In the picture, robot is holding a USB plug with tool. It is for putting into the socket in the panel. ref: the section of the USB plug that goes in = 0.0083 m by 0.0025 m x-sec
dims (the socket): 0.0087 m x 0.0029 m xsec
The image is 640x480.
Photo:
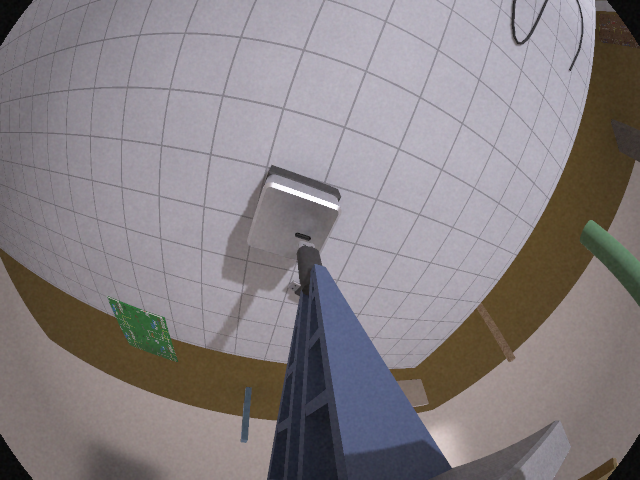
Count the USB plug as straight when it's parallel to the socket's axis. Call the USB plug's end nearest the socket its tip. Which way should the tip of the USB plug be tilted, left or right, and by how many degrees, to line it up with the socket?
Right, 4 degrees

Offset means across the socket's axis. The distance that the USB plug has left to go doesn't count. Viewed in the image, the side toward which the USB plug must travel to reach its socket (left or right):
Left

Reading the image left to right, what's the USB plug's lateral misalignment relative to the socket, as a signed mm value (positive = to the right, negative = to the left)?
+1.7 mm
